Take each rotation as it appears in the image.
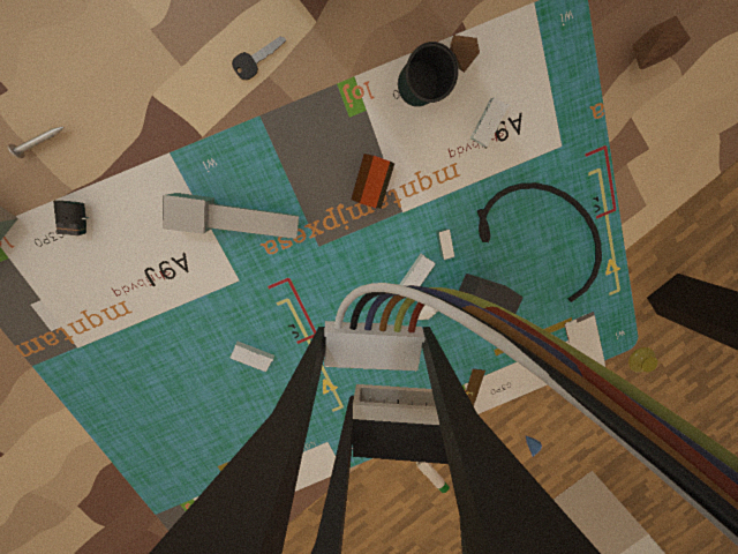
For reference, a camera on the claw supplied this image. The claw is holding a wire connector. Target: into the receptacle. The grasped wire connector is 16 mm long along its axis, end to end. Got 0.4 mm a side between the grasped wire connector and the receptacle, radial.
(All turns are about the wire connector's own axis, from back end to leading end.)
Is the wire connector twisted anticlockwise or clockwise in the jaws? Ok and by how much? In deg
anticlockwise, 6°
